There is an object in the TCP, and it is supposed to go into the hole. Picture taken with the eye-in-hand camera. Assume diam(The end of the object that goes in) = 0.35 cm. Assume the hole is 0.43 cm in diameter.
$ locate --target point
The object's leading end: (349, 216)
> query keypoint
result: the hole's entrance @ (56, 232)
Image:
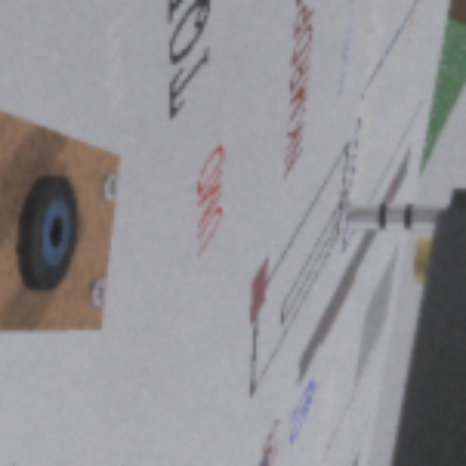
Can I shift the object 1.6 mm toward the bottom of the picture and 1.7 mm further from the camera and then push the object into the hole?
Not yet. Swing the object's back end 2 degrees nearer to the camera, pivoting on its tip. Then make that move, and push it straight in.
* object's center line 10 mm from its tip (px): (422, 216)
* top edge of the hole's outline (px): (57, 216)
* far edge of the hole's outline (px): (62, 232)
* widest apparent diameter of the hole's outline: 32 px
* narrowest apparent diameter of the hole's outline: 12 px
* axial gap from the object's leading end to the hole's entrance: 40.3 mm
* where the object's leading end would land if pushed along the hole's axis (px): (52, 220)
